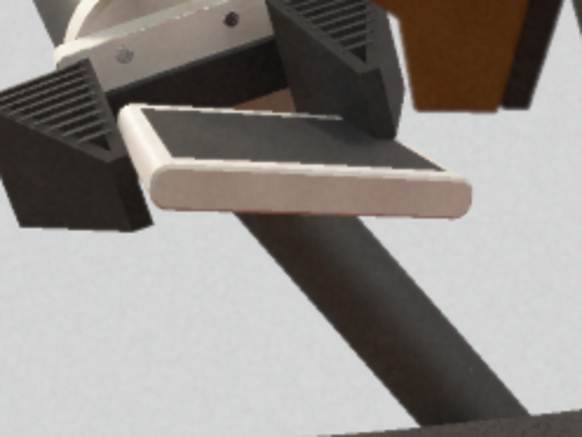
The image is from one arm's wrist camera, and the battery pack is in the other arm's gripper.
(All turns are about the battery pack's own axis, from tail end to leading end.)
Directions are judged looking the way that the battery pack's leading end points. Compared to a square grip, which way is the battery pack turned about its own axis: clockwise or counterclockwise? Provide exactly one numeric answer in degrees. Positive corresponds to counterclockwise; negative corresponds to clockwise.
23
